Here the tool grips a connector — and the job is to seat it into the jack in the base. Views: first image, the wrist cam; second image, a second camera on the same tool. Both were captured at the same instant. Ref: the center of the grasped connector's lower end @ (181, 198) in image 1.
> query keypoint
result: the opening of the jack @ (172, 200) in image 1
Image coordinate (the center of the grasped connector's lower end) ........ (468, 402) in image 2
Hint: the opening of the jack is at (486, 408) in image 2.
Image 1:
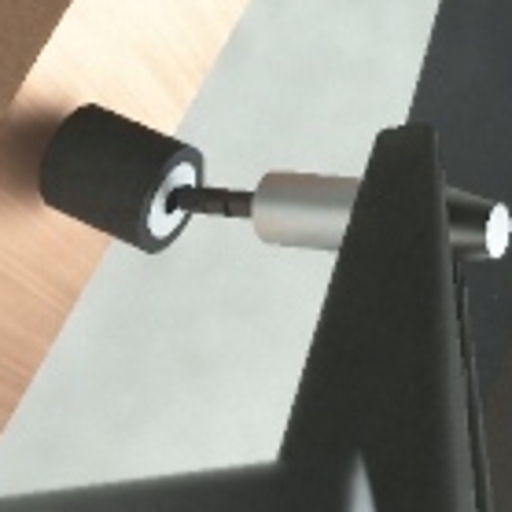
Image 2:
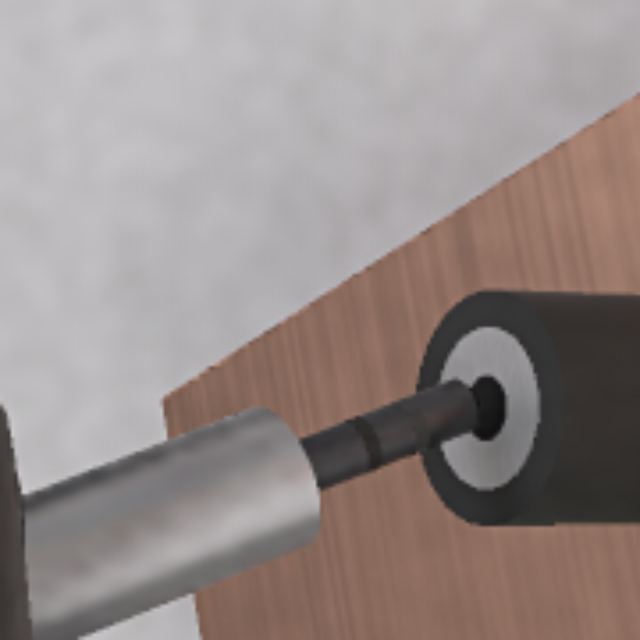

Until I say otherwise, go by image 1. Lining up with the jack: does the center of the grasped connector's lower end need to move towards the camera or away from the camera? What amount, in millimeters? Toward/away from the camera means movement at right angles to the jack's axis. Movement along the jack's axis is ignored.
Towards, 0.8 mm
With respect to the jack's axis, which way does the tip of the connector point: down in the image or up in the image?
Down
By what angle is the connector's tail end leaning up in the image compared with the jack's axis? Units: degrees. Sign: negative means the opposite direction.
15
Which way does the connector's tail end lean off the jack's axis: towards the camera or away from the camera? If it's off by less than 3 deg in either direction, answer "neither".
Towards
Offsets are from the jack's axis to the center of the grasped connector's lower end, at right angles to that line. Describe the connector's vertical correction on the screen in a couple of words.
Move it down
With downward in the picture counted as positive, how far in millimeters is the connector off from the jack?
-0.8 mm
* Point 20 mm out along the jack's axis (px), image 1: (309, 262)
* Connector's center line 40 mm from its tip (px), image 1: (463, 227)
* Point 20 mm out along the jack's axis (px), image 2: (215, 406)
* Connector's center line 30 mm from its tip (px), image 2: (49, 567)
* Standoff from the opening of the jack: 0.6 mm
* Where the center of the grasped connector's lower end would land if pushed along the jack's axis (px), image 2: (476, 402)
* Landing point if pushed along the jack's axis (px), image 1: (177, 196)
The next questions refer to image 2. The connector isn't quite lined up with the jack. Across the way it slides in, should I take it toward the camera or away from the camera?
toward
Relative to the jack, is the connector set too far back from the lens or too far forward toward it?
Too far back from the lens, 1.1 mm.
